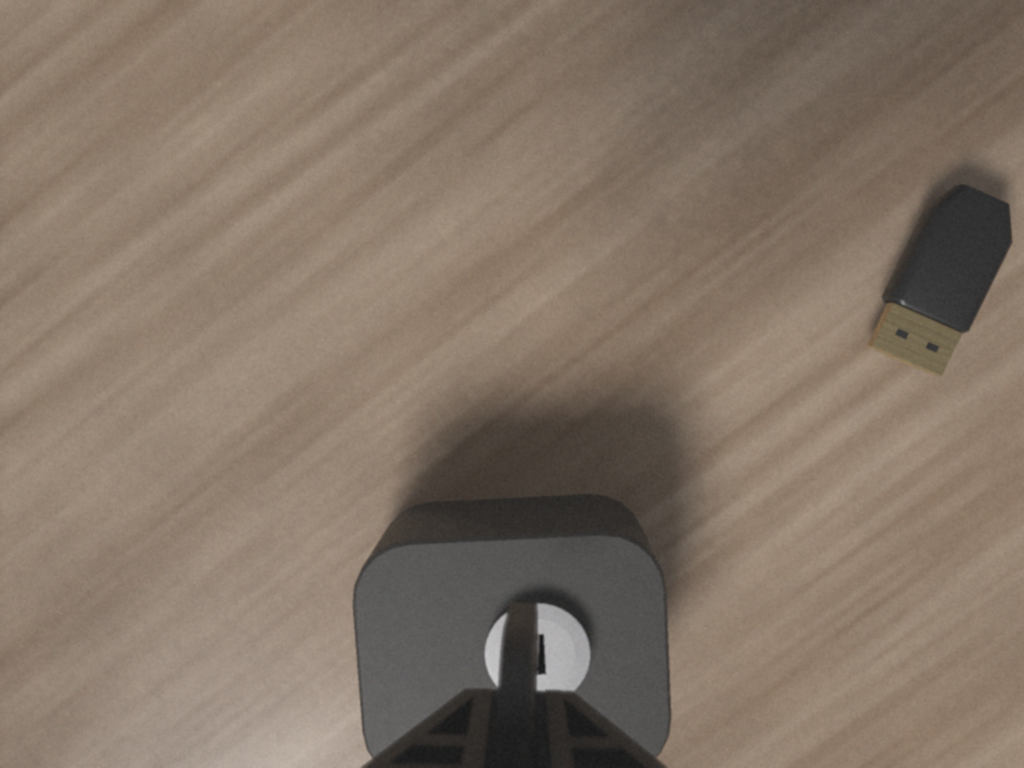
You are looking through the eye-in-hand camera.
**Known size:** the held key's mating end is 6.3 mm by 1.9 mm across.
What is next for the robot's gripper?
Swing the held key's rear end 9° away from the camera, pivoting on its tip. Turn it 4° counterclockwise, as seen from its rear end. Shift the held key 0.9 mm right and 6.3 mm away from the camera. Then guide it straight in.
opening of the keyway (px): (537, 654)
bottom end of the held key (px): (531, 648)
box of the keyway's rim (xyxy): [528, 633, 546, 675]
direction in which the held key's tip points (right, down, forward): [0.05, 0.05, 1.00]
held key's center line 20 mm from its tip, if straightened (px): (532, 712)
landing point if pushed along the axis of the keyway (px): (531, 617)
